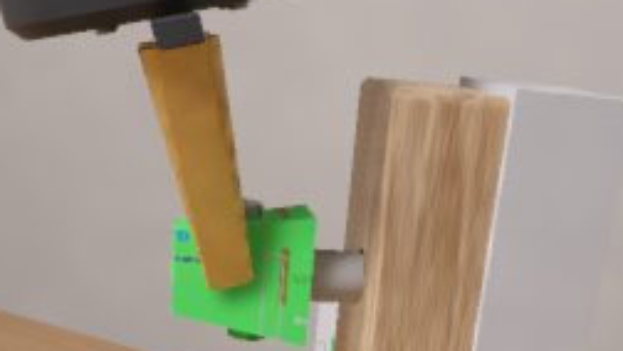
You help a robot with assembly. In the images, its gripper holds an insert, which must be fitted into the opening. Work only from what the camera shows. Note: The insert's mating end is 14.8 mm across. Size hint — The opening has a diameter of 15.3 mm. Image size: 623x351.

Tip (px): (359, 278)
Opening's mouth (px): (359, 274)
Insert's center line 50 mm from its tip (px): (183, 267)
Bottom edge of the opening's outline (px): (357, 301)
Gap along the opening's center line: 0.1 mm
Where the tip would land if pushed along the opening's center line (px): (360, 278)
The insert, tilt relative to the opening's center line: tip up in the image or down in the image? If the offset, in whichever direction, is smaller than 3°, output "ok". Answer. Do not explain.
ok
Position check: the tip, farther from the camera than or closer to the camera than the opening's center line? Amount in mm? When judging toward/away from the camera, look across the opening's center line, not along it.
Unclear from this view: somewhere between 6.0 mm closer and 9.0 mm farther. I'd look again from closer, or from another side.
